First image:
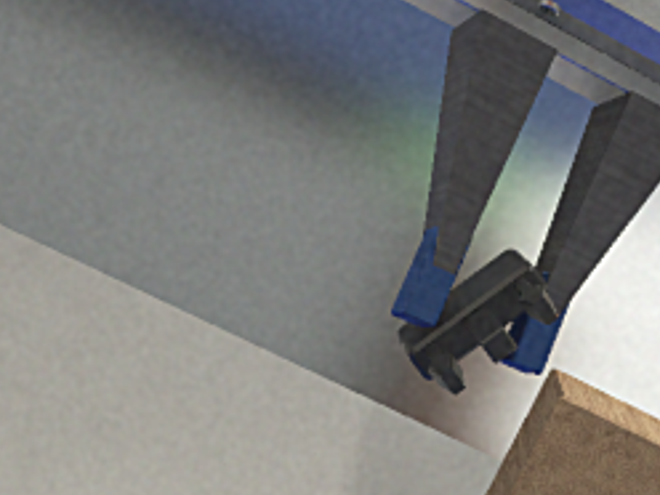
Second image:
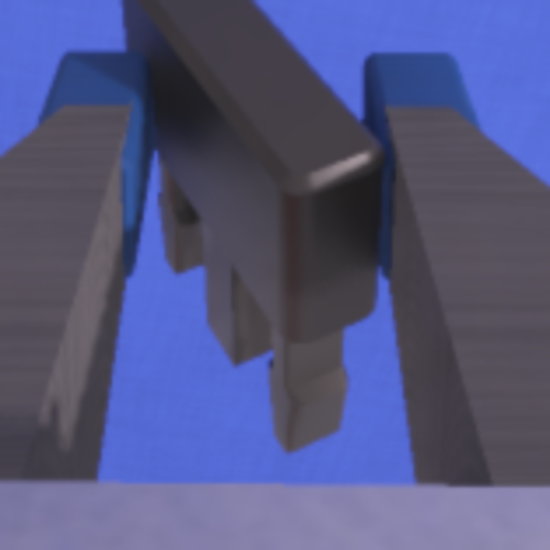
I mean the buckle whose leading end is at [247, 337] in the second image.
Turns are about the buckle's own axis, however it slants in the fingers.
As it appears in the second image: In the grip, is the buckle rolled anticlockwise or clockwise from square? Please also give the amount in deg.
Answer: 27.9° anticlockwise

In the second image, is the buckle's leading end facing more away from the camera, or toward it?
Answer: away

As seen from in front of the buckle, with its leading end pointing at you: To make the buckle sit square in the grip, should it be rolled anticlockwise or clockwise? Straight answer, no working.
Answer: anticlockwise

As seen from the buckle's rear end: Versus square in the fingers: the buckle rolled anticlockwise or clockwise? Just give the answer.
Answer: anticlockwise

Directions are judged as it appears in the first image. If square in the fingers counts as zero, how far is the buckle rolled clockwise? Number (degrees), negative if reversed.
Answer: 27.9
